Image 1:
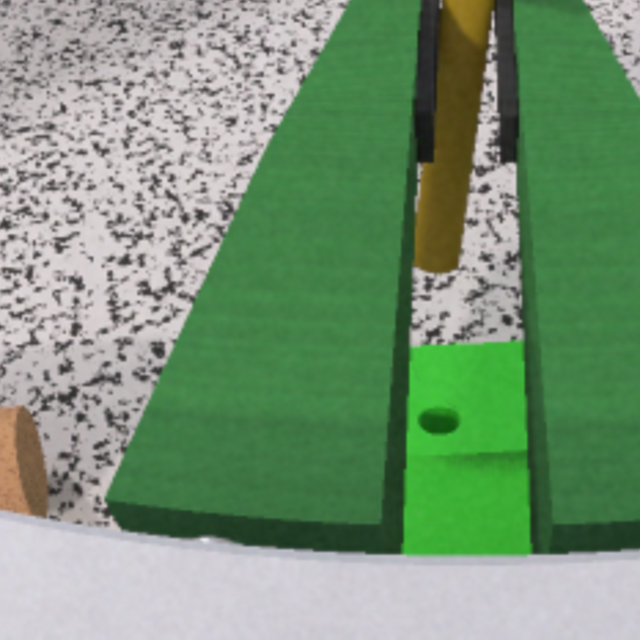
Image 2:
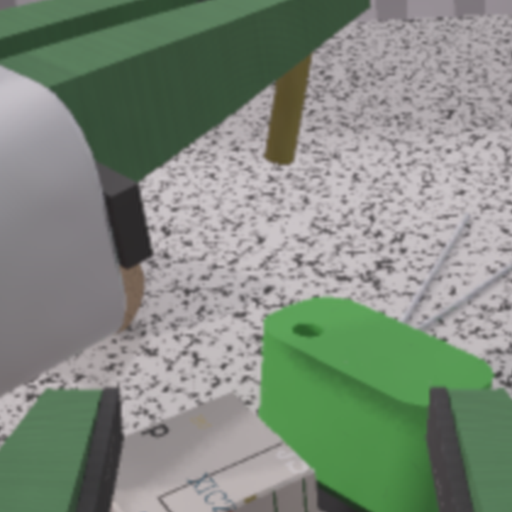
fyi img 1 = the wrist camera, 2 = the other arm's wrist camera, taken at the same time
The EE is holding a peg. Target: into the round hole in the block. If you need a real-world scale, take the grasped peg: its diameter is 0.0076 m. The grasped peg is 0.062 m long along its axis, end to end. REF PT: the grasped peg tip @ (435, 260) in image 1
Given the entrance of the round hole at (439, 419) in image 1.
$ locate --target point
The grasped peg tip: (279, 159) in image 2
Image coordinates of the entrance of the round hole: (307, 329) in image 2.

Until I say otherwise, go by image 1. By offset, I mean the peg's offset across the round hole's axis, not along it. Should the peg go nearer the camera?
No
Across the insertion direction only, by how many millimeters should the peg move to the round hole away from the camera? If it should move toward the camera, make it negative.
+13.7 mm
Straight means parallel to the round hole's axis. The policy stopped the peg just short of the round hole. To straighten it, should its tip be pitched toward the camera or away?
Its tip should be pitched away from the camera.
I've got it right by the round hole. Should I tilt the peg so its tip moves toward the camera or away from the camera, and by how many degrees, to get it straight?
Tip away from the camera, 2°
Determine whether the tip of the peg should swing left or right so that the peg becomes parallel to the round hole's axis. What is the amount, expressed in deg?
Right, 7 deg
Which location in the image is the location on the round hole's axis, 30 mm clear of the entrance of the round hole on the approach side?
(437, 304)
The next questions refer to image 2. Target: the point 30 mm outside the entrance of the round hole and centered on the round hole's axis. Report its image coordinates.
(315, 224)
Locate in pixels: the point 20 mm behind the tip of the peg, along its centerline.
(291, 81)
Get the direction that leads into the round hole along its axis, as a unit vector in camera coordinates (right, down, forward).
[-0.05, 0.93, 0.37]
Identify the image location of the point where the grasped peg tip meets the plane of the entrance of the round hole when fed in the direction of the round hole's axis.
(268, 343)
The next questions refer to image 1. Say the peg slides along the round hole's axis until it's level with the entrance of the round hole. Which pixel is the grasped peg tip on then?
(439, 469)
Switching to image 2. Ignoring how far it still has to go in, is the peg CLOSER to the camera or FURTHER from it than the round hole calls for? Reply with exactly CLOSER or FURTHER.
CLOSER
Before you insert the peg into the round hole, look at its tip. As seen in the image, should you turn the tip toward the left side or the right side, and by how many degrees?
The right side, 6 degrees
